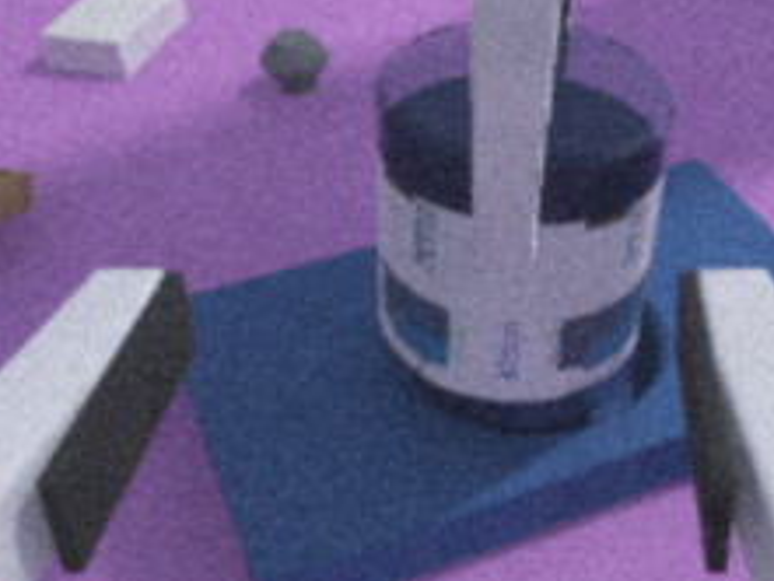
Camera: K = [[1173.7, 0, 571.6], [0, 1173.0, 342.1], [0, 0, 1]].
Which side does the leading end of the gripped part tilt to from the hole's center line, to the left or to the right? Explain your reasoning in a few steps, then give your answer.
Leading end at (508, 346)
20 mm back along its center line: (512, 279)
If it were straight, that would be at (505, 279)
The difference has a component of 7.3 px to the right
At about 4.46 px/mm, that's 7.3 / 4.46 = 1.6 mm
Its tail end leans asin(1.6 / 20) = 5° that way, so its leading end points to the left
So: Left
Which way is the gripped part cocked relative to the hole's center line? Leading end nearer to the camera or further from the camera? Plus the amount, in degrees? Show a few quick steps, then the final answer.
If it were straight, the gripped part would be seen about 48° from end-on
It's seen about 49° from end-on
Its tail end leans 49 - 48 = 1° further from the camera, so its leading end points nearer to the camera
So: Nearer, 1°
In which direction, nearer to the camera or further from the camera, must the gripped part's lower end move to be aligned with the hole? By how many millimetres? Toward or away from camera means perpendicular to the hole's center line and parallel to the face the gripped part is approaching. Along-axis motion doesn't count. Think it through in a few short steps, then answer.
Leading end at (508, 346), hole at (536, 340)
Gap along the axis ≈ 4.0 mm
Pushed straight in, it lands at (508, 358)
Its miss has a component of 17.6 px nearer to the camera
Scale that way ≈ 2.78 px/mm
Offset = 17.6 / 2.78 = 6.3 mm
So: Further, 6.3 mm
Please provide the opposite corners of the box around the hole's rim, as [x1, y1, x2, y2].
[411, 264, 659, 429]
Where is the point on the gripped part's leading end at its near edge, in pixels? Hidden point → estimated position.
(509, 429)
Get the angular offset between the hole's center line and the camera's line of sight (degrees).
49°
